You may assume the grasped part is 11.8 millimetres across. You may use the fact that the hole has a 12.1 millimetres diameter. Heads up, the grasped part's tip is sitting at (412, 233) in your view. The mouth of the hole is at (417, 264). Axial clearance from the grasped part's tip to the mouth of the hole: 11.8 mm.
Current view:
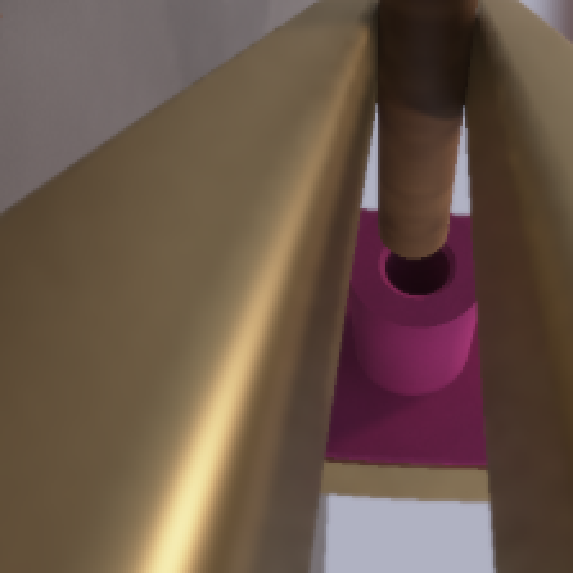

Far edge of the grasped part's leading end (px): (414, 212)
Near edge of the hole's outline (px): (415, 293)
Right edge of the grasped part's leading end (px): (437, 235)
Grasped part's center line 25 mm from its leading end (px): (418, 142)
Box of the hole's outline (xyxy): [385, 237, 450, 293]
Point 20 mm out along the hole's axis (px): (422, 205)
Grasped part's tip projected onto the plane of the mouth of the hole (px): (410, 266)
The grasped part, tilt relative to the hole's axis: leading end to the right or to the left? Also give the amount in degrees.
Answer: 0.0°
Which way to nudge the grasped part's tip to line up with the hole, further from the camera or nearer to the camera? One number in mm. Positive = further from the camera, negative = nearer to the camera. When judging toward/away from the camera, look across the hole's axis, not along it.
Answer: 0.5
